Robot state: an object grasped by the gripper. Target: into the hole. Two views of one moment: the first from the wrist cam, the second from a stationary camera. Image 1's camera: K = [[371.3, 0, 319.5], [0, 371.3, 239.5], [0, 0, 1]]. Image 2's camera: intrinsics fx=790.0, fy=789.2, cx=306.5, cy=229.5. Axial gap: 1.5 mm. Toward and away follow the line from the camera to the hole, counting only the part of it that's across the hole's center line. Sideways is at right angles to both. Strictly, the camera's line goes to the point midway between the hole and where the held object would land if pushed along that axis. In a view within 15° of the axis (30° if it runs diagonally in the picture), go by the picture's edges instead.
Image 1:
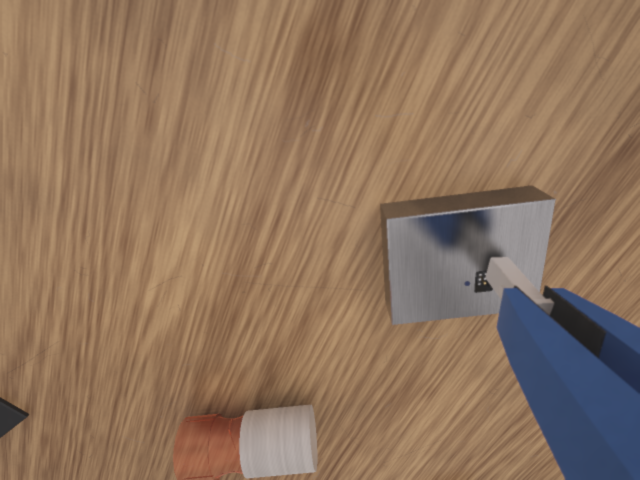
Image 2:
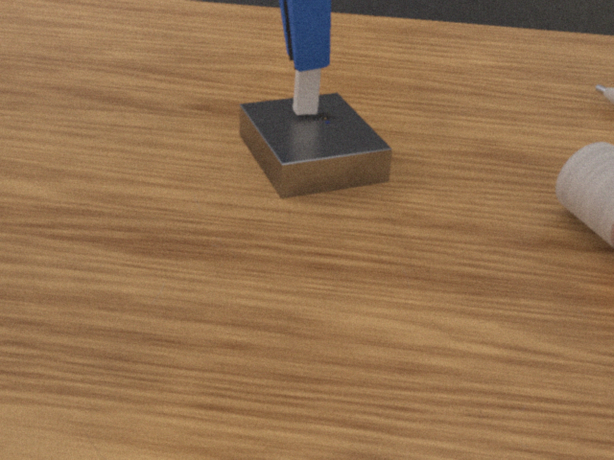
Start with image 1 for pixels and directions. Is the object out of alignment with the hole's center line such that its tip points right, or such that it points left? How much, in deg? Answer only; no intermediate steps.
right, 1.2 degrees
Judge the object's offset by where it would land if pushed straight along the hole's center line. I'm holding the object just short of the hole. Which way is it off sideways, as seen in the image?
Right.
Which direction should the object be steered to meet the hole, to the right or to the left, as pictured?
It should be steered to the left.
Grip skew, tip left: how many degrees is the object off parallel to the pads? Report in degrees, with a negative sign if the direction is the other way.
+1.2
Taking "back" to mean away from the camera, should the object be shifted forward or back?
back
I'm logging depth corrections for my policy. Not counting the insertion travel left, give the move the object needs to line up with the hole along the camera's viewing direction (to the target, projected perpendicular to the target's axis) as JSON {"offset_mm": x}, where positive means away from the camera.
{"offset_mm": 3.3}
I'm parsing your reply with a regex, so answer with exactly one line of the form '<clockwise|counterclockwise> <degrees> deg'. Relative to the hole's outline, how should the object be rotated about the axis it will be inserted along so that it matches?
counterclockwise 7.1 deg
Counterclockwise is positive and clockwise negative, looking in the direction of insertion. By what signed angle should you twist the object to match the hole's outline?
+7.1°
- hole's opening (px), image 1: (484, 281)
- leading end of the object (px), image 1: (496, 267)
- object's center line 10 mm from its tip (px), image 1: (510, 284)
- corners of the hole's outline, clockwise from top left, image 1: (475, 271), (495, 269), (492, 291), (474, 293)
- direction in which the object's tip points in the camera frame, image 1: [-0.02, -0.48, 0.88]
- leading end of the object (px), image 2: (305, 111)
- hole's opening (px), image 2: (321, 116)
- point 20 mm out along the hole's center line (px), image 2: (324, 70)
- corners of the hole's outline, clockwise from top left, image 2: (308, 114), (329, 111), (335, 118), (314, 121)
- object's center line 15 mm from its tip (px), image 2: (307, 77)
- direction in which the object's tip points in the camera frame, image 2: [-0.08, 0.84, 0.54]
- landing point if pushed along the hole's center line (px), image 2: (304, 114)
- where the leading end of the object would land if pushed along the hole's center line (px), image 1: (494, 265)
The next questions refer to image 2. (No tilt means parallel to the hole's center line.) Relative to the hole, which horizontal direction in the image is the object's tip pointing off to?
Left
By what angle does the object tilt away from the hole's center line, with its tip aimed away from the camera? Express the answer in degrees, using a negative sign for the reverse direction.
-0.9
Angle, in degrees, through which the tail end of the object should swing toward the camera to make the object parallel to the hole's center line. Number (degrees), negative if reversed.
+0.9
